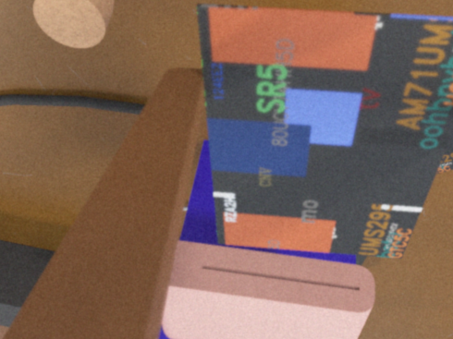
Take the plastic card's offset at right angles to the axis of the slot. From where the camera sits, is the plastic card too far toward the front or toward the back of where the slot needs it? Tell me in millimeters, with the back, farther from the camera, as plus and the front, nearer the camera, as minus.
-4.6 mm
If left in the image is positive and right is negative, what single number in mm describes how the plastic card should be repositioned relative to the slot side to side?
+7.2 mm
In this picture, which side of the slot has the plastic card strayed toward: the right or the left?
It has strayed toward the right.
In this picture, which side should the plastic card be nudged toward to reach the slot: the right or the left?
It should be nudged toward the left.
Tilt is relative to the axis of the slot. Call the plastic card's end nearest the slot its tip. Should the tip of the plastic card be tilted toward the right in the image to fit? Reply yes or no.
no
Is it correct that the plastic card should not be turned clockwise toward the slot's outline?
No
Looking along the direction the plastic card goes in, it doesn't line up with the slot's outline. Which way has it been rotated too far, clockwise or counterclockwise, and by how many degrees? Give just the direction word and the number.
counterclockwise 2
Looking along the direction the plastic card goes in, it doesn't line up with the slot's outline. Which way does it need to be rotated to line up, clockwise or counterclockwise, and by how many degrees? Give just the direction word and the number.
clockwise 2
